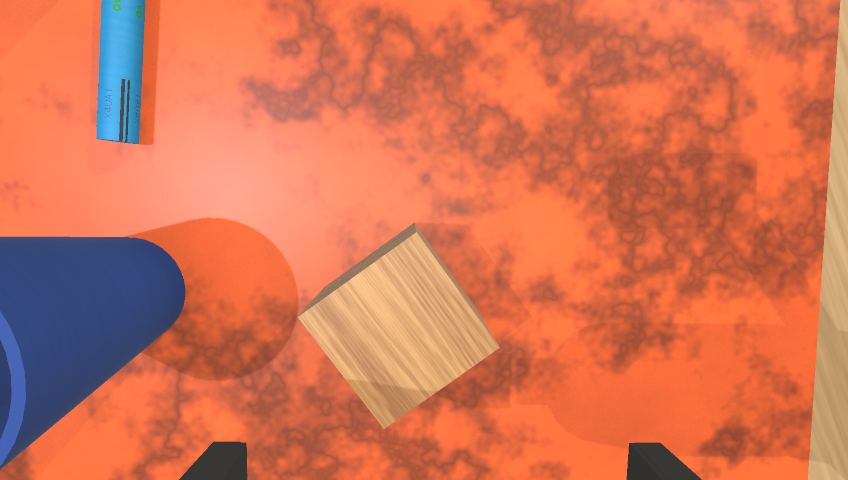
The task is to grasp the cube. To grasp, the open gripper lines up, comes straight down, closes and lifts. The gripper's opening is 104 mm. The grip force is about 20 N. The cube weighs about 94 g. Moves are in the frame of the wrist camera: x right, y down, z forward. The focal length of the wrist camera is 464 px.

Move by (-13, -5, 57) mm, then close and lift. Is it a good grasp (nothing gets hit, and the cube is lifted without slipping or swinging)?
No
